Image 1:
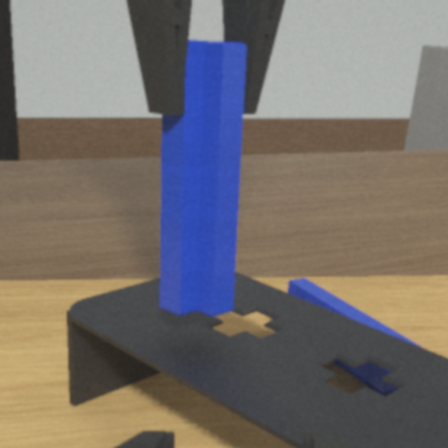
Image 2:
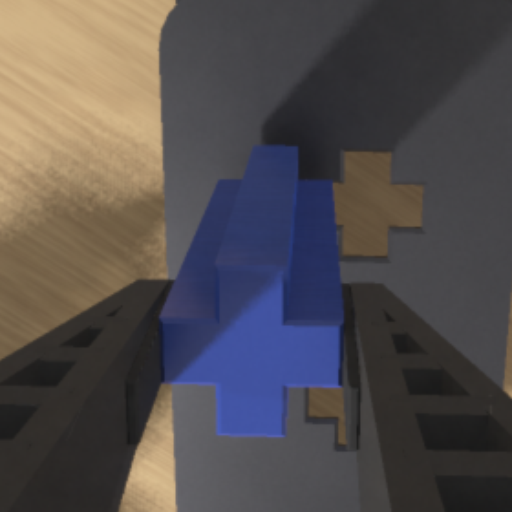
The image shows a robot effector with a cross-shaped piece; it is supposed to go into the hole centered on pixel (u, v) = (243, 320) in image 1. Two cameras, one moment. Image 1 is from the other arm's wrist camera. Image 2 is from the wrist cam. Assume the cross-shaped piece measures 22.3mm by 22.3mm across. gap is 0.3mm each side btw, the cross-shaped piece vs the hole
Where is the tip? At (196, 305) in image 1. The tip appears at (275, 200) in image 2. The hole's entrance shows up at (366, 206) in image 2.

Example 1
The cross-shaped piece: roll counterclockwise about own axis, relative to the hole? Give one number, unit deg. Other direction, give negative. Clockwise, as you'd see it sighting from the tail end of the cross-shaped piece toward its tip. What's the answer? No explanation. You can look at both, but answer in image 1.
0
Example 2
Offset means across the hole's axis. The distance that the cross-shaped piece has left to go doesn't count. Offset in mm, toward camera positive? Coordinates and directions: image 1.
11 mm
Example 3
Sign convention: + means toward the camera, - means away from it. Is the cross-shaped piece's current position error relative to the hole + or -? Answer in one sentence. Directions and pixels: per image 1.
The error is +.
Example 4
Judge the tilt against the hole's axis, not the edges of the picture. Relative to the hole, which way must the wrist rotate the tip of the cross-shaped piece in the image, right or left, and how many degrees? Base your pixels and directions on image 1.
Left, 2 degrees
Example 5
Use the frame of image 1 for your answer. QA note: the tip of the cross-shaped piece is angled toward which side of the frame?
Right
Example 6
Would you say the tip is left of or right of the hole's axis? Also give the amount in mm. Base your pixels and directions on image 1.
left, 15 mm
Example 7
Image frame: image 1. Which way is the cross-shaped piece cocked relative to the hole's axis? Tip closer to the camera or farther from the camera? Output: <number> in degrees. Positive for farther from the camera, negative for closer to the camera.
-5
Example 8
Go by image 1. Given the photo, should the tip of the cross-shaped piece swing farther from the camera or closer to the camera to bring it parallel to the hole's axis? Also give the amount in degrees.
farther, 5 degrees
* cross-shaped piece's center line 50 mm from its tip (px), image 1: (202, 134)
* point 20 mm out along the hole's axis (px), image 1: (249, 261)
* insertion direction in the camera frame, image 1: [-0.09, 0.89, 0.45]
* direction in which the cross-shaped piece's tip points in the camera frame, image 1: [-0.06, 0.92, 0.38]
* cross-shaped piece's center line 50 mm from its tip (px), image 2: (261, 286)
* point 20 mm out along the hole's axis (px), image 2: (368, 242)
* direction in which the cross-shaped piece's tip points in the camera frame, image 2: [0.04, -0.23, 0.97]
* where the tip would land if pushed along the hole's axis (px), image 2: (278, 187)
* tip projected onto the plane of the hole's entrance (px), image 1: (195, 330)
